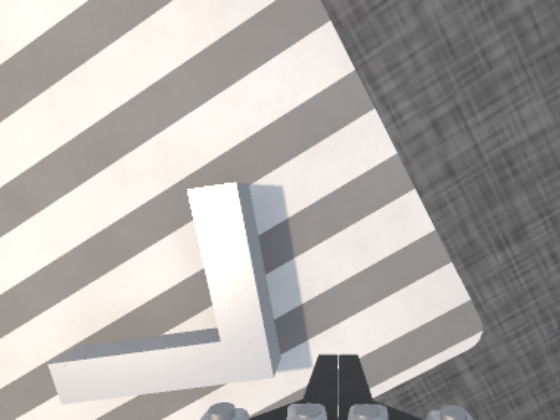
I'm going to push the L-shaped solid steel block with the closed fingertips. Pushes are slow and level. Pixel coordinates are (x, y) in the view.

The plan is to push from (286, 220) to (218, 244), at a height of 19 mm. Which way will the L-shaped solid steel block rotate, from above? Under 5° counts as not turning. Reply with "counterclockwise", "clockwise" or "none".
counterclockwise
